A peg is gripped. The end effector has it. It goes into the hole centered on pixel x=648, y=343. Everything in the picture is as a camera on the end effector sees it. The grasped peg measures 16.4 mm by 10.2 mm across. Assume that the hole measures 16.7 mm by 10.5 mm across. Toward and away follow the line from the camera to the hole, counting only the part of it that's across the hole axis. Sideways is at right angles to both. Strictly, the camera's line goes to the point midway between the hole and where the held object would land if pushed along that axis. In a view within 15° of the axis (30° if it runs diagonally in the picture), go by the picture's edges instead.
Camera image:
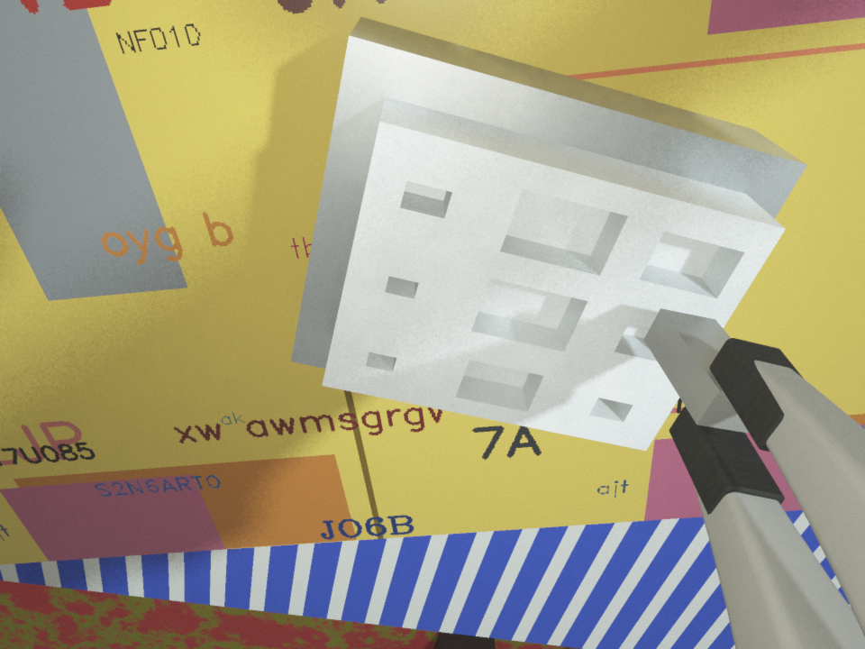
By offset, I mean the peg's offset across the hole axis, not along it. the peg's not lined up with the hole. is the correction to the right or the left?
to the left

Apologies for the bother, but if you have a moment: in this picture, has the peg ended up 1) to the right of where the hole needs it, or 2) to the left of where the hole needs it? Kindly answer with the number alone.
1

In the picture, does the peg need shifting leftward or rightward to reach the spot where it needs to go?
It needs shifting leftward.

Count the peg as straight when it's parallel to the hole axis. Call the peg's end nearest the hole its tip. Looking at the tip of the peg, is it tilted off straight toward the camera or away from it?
Toward

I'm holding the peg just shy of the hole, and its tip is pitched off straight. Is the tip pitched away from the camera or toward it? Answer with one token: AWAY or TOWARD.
TOWARD

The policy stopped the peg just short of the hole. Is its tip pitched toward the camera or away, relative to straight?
Its tip is pitched toward the camera.

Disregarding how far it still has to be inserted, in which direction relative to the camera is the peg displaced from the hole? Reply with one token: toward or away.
toward

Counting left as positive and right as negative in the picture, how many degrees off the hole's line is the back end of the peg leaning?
-3°
